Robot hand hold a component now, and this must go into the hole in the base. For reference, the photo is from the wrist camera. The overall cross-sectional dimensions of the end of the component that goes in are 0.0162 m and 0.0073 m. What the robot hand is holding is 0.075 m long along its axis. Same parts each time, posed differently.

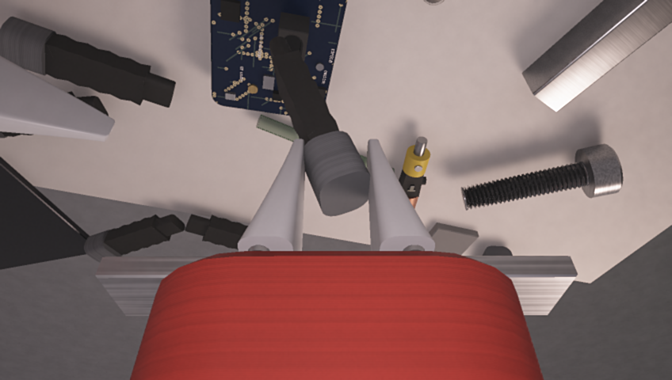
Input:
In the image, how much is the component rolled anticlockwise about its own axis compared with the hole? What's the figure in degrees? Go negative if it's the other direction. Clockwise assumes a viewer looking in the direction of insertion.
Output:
+15

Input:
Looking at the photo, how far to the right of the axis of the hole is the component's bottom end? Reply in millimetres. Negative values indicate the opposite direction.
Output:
-5

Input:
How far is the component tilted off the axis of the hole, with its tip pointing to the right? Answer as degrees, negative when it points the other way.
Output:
-21

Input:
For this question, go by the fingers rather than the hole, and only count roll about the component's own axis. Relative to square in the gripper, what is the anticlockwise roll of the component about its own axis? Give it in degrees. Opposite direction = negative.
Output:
+2

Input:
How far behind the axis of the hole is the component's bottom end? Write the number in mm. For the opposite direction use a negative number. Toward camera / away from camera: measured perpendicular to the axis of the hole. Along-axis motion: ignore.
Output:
-4
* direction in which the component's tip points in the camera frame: [-0.35, -0.76, 0.55]

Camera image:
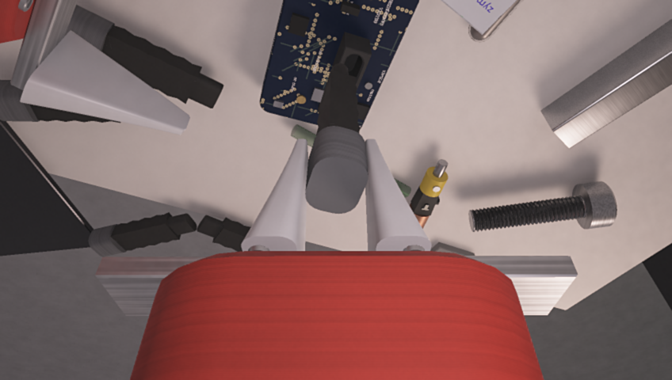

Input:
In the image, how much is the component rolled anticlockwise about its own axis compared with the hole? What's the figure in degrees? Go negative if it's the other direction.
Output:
+1

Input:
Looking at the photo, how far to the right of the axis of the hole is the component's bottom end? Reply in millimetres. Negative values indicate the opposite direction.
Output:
-6

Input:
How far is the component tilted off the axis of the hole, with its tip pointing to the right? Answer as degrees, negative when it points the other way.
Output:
+1

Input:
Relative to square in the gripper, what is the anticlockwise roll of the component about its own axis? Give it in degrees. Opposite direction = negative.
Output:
-17

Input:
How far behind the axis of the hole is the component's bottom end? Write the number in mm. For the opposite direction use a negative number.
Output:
-3
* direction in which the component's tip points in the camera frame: [0.00, -0.62, 0.78]
